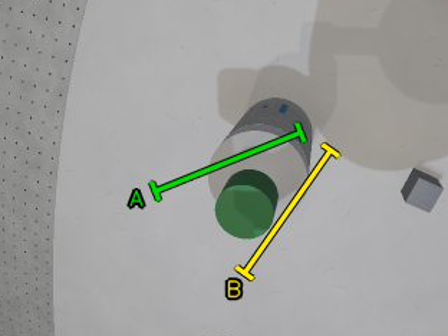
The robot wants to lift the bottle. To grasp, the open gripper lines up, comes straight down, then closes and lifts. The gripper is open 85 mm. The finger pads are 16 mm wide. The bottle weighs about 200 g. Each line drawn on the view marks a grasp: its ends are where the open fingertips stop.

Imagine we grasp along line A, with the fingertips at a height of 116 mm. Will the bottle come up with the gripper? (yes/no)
no
